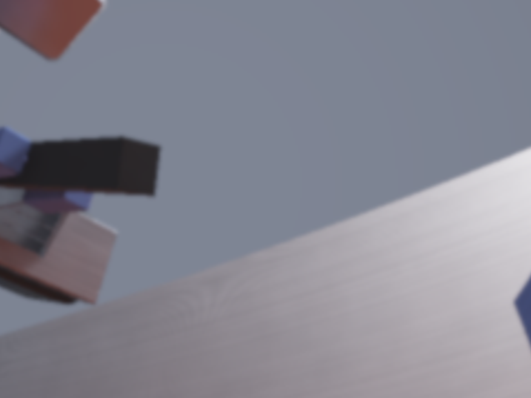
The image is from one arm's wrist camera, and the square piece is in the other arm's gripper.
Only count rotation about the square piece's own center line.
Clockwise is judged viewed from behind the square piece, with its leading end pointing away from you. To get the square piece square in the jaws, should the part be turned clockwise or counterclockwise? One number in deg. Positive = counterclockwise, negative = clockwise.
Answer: +16.9
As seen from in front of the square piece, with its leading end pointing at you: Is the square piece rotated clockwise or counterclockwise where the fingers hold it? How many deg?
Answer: 16.9° counterclockwise
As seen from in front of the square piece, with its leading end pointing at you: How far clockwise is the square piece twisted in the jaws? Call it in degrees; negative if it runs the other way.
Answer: -16.9
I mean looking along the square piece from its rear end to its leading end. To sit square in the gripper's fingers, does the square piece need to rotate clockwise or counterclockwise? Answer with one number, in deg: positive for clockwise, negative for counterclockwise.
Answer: -16.9
